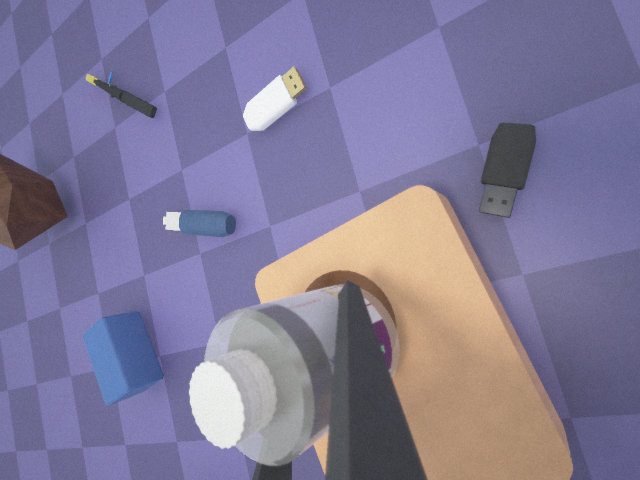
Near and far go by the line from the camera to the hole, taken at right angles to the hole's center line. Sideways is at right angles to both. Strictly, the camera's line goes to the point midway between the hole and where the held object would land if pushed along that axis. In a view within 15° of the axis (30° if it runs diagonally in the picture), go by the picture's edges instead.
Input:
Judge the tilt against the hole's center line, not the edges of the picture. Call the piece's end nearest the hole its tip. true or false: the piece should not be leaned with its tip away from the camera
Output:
false
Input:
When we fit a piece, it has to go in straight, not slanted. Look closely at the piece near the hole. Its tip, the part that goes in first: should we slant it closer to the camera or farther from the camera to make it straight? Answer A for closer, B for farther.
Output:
B
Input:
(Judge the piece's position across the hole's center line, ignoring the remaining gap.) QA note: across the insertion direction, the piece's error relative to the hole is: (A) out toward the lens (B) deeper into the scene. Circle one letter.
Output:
A
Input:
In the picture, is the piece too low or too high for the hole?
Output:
It's too low in the picture.
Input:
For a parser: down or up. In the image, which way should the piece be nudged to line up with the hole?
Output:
up
